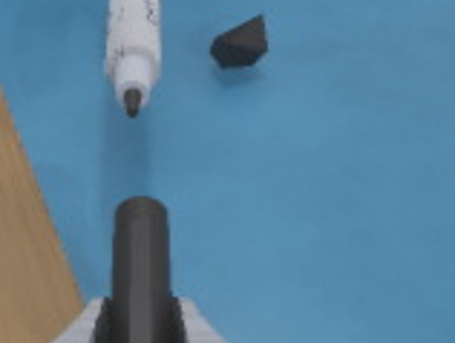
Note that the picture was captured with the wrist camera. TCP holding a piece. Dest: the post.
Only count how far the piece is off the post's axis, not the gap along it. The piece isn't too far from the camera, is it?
Yes, it is.

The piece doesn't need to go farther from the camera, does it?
No, it doesn't.

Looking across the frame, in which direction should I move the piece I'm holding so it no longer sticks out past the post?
To the left.

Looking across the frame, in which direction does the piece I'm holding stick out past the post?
To the right.
